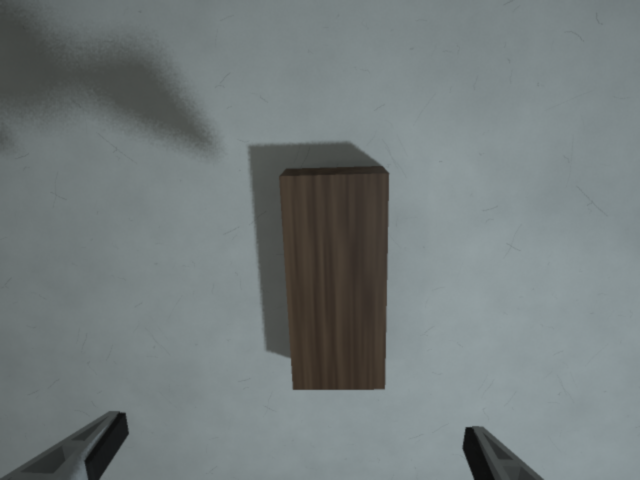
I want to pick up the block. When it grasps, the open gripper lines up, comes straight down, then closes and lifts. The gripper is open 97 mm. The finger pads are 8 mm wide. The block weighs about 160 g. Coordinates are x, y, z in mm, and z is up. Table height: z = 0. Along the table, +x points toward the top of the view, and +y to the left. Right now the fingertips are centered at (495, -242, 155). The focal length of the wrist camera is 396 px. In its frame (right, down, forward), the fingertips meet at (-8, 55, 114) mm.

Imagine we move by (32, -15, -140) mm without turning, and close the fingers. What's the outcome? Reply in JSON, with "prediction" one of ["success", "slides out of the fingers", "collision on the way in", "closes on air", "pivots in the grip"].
{"prediction": "success"}

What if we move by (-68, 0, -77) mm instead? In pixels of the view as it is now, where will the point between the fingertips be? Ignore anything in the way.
(311, 423)
